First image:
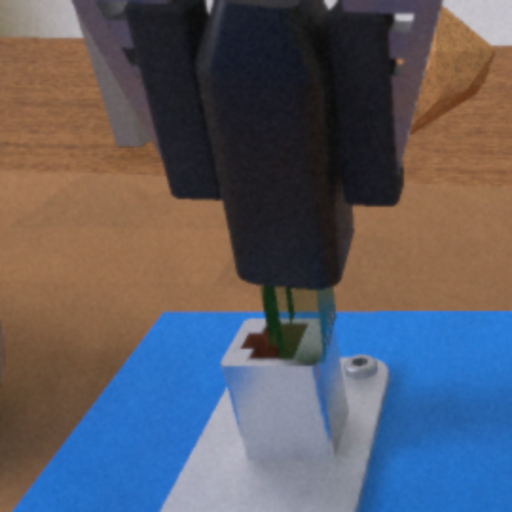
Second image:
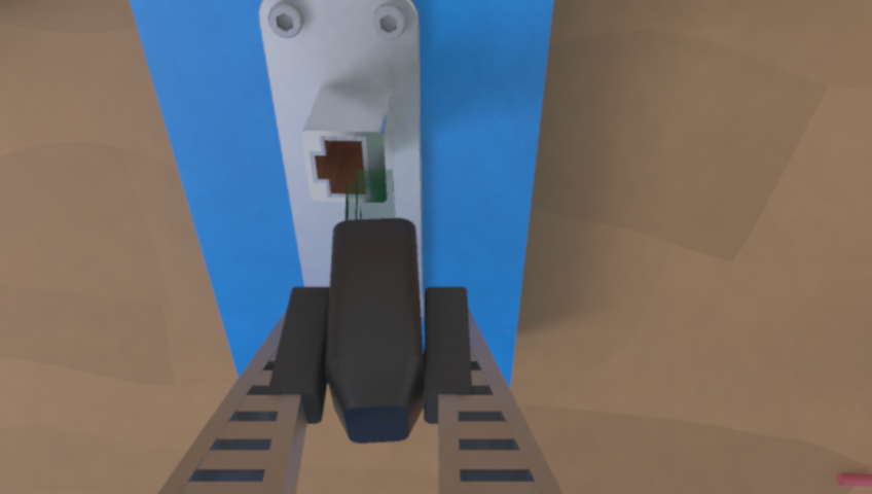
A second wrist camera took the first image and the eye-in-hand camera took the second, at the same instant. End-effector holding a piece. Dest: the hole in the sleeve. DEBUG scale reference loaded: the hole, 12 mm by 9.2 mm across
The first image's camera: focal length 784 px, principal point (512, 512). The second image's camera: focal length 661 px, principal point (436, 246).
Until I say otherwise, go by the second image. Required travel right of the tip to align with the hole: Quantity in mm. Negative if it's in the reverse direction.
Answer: -7
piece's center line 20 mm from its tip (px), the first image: (294, 220)
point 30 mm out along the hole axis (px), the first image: (236, 142)
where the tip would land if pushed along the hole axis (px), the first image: (311, 352)

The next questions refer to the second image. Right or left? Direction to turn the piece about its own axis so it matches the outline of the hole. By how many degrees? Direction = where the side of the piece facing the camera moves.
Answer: 0°
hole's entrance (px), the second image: (345, 168)
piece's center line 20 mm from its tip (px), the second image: (376, 273)
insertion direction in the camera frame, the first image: [0.00, 0.76, 0.65]

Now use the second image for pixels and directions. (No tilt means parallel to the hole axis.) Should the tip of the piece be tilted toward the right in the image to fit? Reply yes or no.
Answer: yes

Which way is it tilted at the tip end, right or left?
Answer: left
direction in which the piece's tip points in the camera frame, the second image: [-0.06, -0.75, 0.66]
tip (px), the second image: (376, 191)
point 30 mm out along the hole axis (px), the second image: (317, 273)
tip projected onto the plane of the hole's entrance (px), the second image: (377, 185)

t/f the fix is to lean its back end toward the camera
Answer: true

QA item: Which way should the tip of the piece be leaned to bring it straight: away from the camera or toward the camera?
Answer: The tip should be leaned 8° away from the camera.

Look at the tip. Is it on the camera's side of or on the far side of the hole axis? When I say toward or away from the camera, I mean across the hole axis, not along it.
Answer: far side

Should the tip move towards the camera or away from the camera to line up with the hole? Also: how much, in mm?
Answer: 2 mm towards
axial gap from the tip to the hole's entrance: 2 mm
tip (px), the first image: (309, 339)
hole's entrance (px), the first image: (279, 341)
